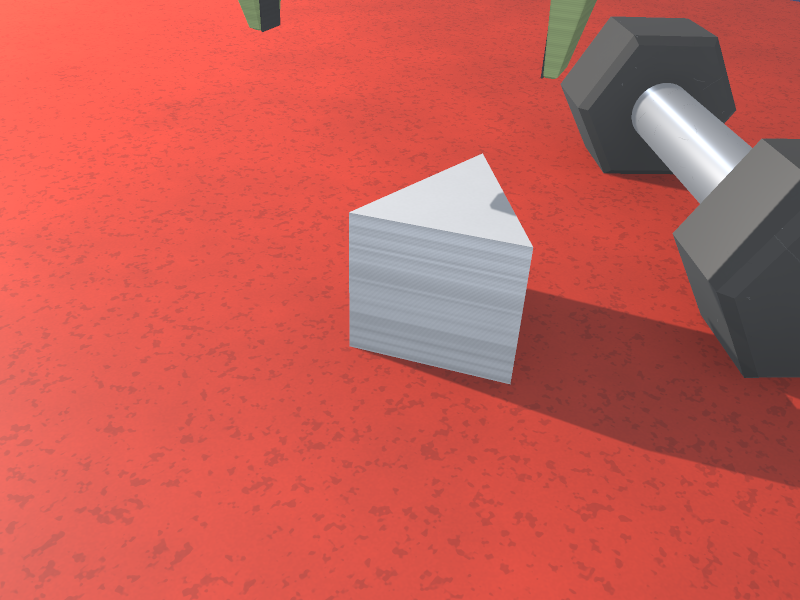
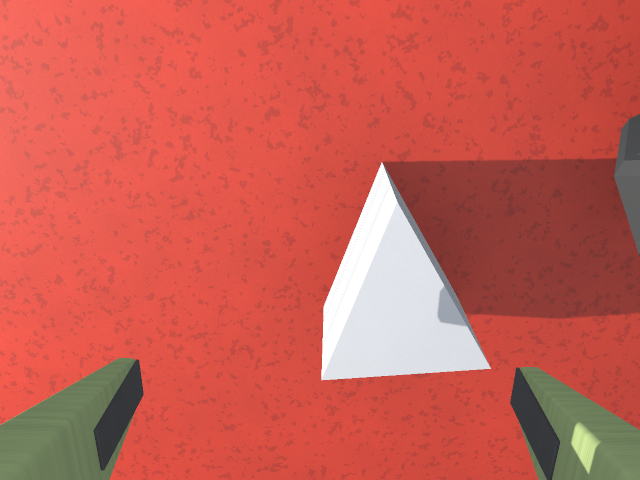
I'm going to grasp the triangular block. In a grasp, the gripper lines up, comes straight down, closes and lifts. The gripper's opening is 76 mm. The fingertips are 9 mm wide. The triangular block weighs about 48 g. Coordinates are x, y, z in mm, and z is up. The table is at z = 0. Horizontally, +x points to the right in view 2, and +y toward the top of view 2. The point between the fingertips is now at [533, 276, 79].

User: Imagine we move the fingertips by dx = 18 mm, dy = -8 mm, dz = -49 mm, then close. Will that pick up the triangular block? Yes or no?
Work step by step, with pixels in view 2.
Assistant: Open fingertips: [259, 301] and [517, 306]
Their height above the table: 30 mm
Way in: clear.
The fingers overlap it by 14 mm from their tips.
Width at the pads: 38 mm
Once gripped, the pads press on it about 25° from head-on.
Weight: about 48 g
Center of mass: [394, 285], 3 mm horizontally from the middle of where it's gripped
The pads can hold that.
Answer: Yes

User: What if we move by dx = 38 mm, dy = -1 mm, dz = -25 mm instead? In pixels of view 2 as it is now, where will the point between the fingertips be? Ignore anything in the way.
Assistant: [481, 325]

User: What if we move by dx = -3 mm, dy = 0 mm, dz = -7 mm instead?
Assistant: [312, 360]

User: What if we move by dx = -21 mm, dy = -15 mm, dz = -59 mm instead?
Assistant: [263, 307]

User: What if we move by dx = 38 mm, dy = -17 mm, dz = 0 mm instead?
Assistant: [503, 450]

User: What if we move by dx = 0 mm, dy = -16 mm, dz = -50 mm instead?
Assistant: [327, 324]

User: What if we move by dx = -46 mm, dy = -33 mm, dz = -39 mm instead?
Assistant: [173, 390]

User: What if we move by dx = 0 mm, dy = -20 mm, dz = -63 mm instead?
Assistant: [328, 314]

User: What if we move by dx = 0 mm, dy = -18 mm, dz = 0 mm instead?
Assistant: [325, 450]
